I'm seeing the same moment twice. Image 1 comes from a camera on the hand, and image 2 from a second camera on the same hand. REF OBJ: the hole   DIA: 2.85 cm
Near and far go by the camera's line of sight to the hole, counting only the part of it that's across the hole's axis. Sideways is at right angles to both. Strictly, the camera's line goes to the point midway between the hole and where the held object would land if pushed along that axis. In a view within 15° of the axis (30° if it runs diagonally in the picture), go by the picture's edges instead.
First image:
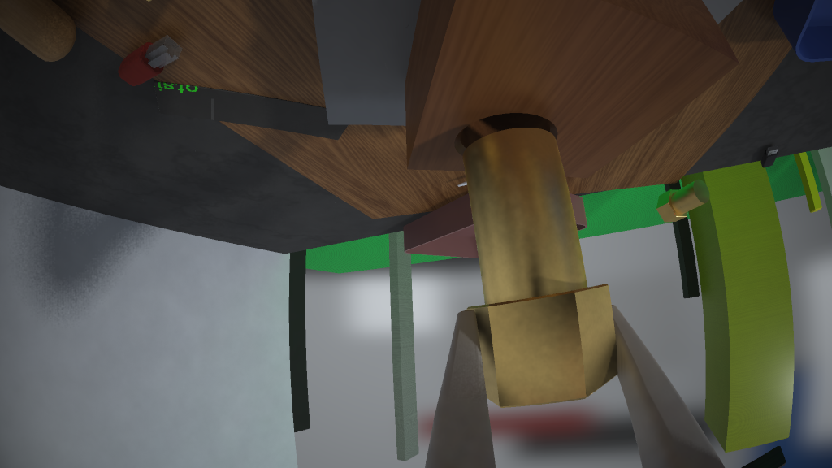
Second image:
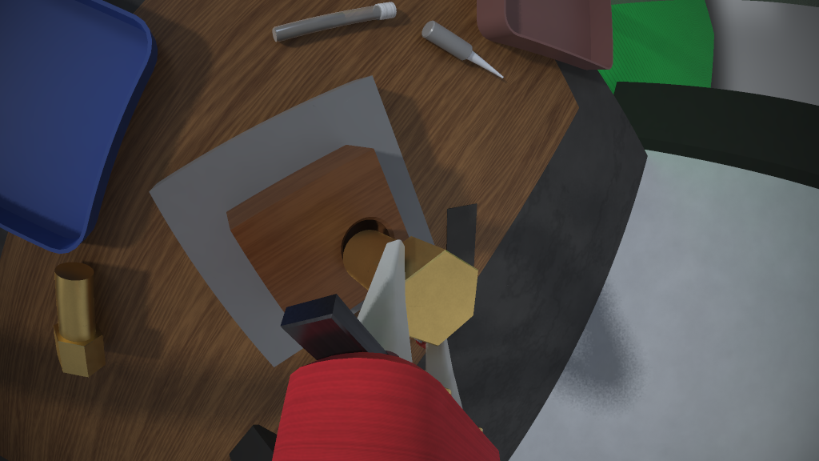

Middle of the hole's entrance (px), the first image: (506, 141)
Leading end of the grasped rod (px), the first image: (509, 150)
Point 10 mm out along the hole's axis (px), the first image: (510, 170)
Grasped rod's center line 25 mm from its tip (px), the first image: (526, 234)
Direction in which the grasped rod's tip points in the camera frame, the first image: [-0.12, -0.97, 0.23]
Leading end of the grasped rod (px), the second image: (367, 255)
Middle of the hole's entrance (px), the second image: (368, 245)
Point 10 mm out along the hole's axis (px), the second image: (377, 251)
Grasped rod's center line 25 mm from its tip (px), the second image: (389, 269)
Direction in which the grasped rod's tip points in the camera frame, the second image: [-0.52, -0.18, 0.83]
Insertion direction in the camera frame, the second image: [-0.54, -0.25, 0.80]
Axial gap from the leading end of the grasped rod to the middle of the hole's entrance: 0.0057 m
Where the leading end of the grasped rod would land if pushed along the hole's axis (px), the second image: (363, 252)
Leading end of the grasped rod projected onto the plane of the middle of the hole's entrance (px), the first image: (507, 133)
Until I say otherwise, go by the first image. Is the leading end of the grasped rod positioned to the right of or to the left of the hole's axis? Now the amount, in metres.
0.0005 m right
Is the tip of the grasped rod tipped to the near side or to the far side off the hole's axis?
Near side
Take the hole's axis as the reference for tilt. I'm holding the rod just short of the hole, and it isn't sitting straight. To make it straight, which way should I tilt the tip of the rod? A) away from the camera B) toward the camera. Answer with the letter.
A
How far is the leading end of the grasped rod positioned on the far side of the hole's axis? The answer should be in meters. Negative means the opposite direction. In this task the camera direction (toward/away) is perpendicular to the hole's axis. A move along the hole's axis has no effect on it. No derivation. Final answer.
-0.0046
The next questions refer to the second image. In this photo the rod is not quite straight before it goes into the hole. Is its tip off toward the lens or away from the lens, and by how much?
Away from the lens, 4°
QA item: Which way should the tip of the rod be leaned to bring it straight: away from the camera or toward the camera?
The tip should be leaned 4° toward the camera.
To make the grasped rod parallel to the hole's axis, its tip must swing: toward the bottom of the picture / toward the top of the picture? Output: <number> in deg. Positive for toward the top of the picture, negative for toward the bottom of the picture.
3
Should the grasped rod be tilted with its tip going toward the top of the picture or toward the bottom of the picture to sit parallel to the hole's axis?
Up
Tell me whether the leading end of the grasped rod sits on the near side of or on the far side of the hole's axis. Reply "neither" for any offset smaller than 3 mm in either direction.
neither
